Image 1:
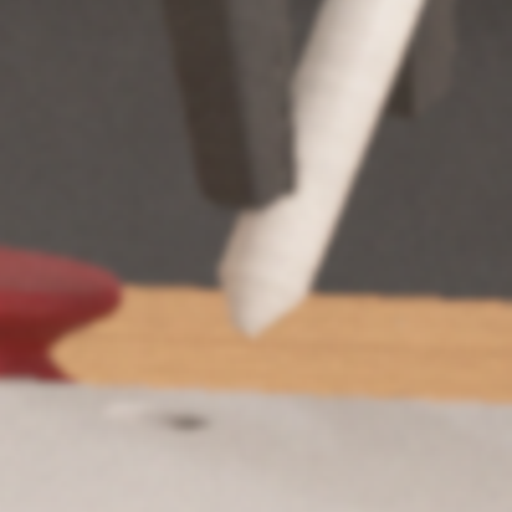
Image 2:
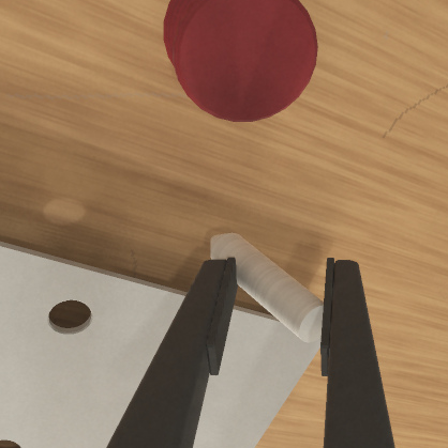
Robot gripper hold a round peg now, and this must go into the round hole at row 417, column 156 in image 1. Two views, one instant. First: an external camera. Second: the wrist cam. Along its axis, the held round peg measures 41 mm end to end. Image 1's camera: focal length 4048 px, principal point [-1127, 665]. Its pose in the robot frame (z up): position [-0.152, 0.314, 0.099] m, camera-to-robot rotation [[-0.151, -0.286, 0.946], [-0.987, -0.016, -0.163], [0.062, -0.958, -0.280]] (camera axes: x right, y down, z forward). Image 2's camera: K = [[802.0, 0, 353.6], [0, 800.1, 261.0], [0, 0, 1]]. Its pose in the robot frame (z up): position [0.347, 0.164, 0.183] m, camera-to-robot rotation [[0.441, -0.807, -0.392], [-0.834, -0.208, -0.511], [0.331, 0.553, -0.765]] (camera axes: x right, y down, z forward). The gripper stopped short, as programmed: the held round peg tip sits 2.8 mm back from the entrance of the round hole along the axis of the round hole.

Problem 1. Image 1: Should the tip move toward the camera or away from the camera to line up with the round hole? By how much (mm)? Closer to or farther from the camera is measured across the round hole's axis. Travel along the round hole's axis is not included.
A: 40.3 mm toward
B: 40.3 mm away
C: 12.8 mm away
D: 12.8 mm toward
A
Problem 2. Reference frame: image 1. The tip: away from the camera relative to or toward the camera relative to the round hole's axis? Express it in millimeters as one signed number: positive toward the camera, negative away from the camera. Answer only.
-40.3
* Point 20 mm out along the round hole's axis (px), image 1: [186, 223]
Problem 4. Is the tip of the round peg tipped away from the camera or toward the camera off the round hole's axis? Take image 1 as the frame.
Toward
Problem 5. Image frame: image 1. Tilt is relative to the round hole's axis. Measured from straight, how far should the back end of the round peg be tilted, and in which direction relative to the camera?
17°, toward the camera
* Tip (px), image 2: [214, 239]
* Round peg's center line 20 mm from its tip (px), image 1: [310, 161]
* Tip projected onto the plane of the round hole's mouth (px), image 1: [238, 356]
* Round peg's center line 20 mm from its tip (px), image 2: [261, 278]
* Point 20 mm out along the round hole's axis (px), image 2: [75, 370]
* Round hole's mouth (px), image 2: [70, 317]
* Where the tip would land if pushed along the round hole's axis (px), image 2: [212, 233]
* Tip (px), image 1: [242, 332]
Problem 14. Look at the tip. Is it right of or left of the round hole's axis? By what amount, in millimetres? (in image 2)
37.8 mm right
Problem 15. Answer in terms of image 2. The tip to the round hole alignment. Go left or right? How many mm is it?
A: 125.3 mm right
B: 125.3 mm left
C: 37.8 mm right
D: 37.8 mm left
D
